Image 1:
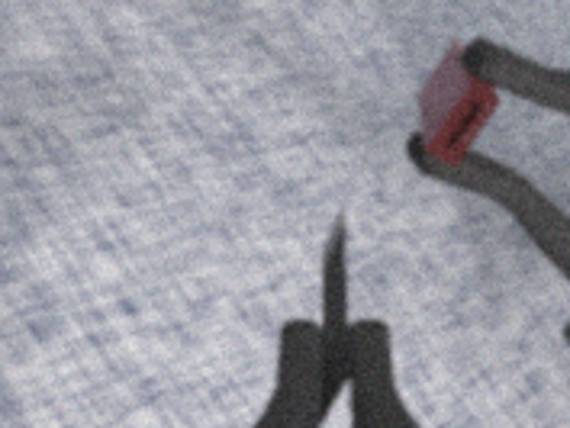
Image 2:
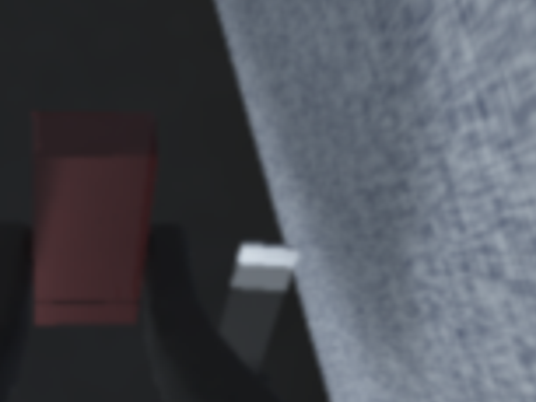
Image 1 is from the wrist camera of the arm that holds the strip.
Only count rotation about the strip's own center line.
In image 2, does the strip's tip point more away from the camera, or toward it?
toward
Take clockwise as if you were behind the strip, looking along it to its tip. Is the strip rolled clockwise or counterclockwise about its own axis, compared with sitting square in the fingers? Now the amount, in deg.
clockwise, 27°
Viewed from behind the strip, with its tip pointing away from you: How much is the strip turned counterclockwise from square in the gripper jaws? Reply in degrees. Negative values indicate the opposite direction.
-27
